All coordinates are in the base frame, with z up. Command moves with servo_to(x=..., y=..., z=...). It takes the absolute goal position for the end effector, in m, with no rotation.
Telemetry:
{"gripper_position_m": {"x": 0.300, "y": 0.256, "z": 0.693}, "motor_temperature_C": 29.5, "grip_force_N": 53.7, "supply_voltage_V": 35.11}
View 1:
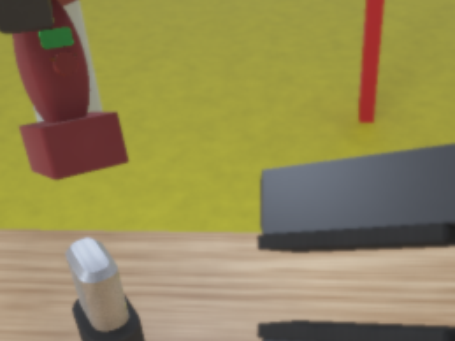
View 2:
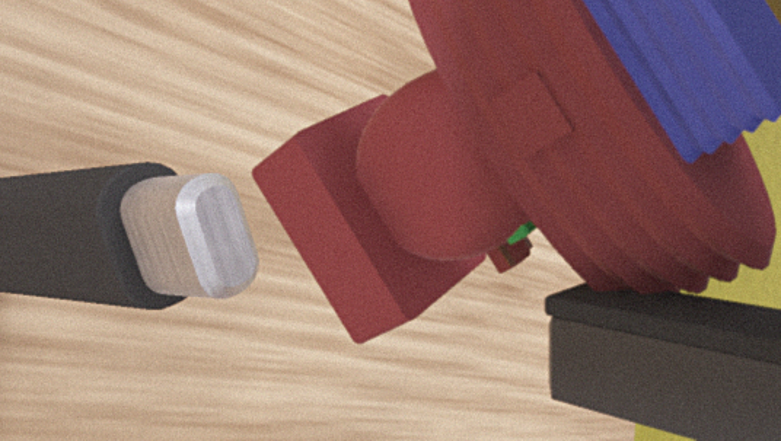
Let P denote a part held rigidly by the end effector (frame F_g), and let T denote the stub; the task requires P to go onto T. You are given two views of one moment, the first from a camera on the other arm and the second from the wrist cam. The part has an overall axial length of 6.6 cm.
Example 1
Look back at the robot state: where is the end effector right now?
{"x": 0.300, "y": 0.256, "z": 0.693}

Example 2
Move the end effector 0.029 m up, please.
servo_to(x=0.300, y=0.256, z=0.722)

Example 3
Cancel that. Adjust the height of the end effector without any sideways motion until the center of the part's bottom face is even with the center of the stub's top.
servo_to(x=0.300, y=0.256, z=0.666)
